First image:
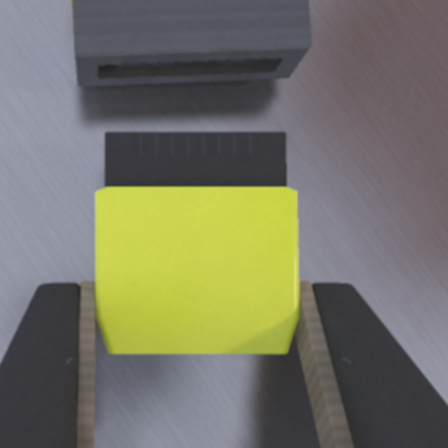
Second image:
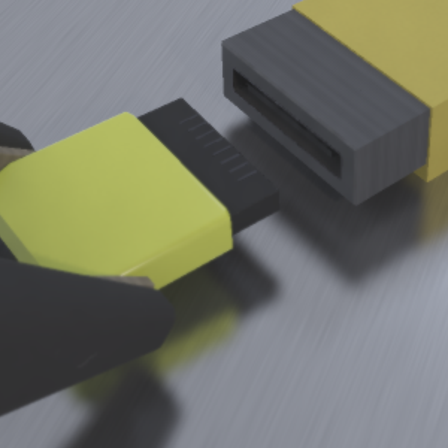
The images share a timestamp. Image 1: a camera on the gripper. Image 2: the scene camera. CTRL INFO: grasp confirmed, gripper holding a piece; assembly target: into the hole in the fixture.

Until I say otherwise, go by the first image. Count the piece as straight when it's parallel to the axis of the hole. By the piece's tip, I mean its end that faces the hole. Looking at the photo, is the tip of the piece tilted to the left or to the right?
To the right.

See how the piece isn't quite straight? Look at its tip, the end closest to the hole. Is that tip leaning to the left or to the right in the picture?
Right
